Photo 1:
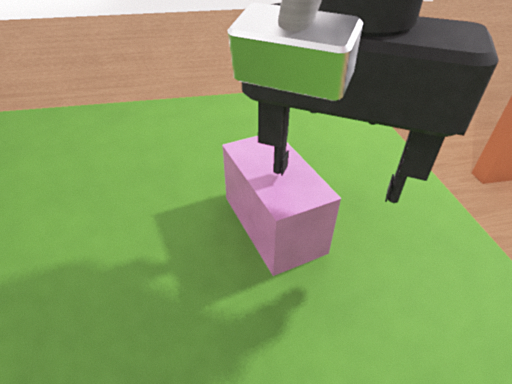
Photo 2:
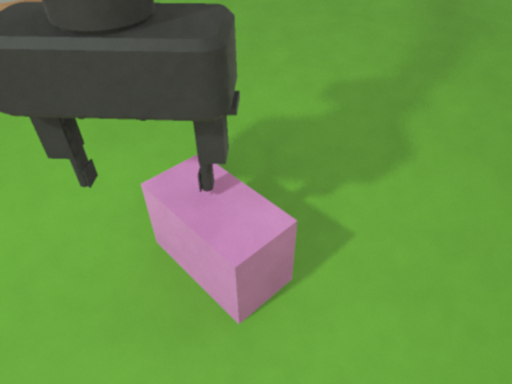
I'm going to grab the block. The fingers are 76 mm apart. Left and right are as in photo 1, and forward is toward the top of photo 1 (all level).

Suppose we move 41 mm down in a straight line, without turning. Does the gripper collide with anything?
Yes
